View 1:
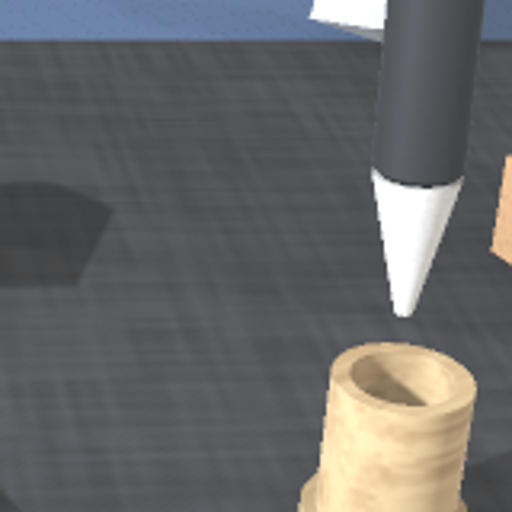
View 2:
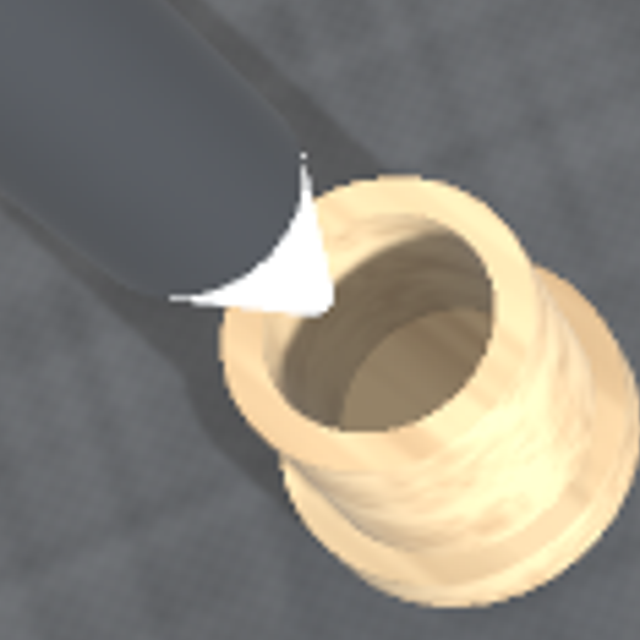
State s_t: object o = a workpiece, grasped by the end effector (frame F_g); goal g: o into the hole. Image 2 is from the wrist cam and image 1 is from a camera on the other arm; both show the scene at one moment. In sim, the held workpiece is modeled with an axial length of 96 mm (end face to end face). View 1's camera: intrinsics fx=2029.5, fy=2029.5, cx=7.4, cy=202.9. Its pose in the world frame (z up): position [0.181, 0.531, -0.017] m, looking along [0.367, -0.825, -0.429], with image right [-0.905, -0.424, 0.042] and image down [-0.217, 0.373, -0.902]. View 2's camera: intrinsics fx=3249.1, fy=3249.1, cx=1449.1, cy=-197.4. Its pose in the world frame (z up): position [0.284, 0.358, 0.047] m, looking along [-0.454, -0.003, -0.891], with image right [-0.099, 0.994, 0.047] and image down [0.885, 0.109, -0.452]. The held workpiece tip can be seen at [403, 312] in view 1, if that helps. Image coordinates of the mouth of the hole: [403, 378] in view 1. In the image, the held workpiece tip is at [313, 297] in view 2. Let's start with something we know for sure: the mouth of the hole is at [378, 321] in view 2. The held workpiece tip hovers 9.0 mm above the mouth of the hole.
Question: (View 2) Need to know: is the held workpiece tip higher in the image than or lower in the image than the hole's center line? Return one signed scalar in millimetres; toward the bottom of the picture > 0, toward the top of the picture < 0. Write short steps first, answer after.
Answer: Lower end at [313, 297], hole at [378, 321]
Gap along the axis ≈ 9.0 mm
Pushed straight in, it lands at [351, 342]
Its miss has a component of 21.7 px toward the bottom of the picture
Scale that way ≈ 15.66 px/mm
Offset = 21.7 / 15.66 = 1.4 mm
Answer: +1.4
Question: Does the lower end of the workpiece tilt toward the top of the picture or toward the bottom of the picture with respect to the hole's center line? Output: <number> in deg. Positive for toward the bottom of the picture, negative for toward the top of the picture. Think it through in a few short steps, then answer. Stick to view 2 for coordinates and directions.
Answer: Lower end at [313, 297]
30 mm back along its center line: [128, 134]
If it were straight, that would be at [160, 113]
The difference has a component of 22.1 px toward the bottom of the picture
At about 18.51 px/mm, that's 22.1 / 18.51 = 1.2 mm
Its top leans asin(1.2 / 30) = 2° that way, so its lower end points toward the top of the picture
Answer: -2
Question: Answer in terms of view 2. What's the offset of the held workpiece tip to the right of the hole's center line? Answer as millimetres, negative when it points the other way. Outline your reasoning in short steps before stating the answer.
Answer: Lower end at [313, 297], hole at [378, 321]
Gap along the axis ≈ 9.0 mm
Pushed straight in, it lands at [351, 342]
Its miss has a component of 23.7 px to the left
Scale that way ≈ 16.23 px/mm
Offset = 23.7 / 16.23 = 1.5 mm
Answer: -1.5
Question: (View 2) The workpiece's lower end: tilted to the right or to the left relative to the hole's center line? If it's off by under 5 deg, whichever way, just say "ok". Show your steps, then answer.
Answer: Lower end at [313, 297]
30 mm back along its center line: [128, 134]
If it were straight, that would be at [160, 113]
The difference has a component of 27.9 px to the left
At about 19.71 px/mm, that's 27.9 / 19.71 = 1.4 mm
Its top leans asin(1.4 / 30) = 3° that way, so its lower end points to the right
Answer: ok
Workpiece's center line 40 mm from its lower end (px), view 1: [433, 22]
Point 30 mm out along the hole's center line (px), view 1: [433, 173]
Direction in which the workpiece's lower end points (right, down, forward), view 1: [-0.02, 0.93, 0.38]
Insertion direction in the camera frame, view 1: [-0.04, 0.90, 0.43]
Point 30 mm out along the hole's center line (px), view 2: [242, 150]
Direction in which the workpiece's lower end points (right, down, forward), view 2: [0.00, 0.42, 0.91]
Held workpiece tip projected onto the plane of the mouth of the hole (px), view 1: [395, 371]
